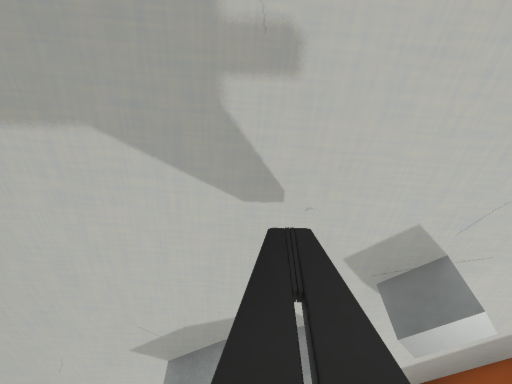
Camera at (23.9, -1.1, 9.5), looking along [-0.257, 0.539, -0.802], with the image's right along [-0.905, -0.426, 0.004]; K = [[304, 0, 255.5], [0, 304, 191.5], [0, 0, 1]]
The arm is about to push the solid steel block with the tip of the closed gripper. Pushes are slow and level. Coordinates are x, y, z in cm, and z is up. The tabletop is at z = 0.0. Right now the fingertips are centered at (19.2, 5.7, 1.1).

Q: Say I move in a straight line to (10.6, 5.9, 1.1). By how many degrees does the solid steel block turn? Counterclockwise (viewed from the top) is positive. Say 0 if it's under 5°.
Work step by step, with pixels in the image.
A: The push goes from (288, 232) to (451, 293).
In the image, it goes mostly right.
The center of mass is at (431, 306). Projected to the push's height, it's at (428, 301).
The push's line passes above the center of mass.
Pushing right, above the center of mass, turns it clockwise.
Answer: -39

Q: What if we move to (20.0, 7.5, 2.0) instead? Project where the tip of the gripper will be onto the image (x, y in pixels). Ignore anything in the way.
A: (250, 272)

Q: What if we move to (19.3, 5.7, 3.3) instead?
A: (291, 278)
